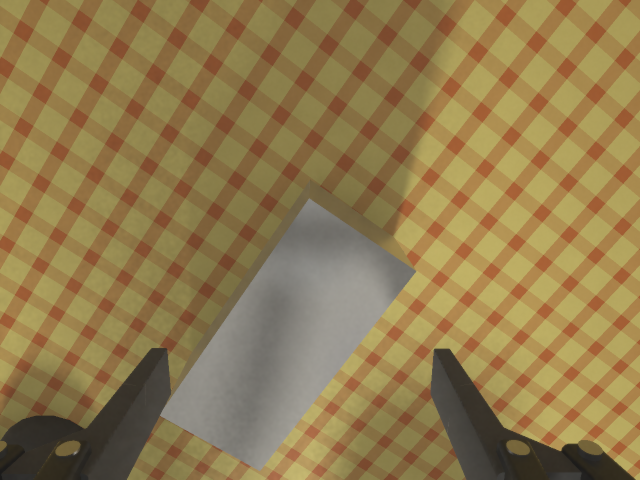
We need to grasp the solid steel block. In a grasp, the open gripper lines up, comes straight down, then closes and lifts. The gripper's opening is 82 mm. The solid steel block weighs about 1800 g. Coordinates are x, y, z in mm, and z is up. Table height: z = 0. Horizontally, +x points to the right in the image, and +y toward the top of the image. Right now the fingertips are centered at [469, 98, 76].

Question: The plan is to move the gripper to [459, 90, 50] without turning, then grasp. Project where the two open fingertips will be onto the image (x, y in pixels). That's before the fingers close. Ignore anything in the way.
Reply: [167, 353] and [388, 354]

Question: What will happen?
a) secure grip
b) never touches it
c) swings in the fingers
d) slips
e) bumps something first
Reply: b

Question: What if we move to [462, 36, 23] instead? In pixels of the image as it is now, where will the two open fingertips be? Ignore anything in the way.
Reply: [202, 430] and [381, 429]

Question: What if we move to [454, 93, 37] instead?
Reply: [162, 331] and [369, 331]

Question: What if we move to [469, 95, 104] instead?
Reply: [136, 440] and [458, 440]
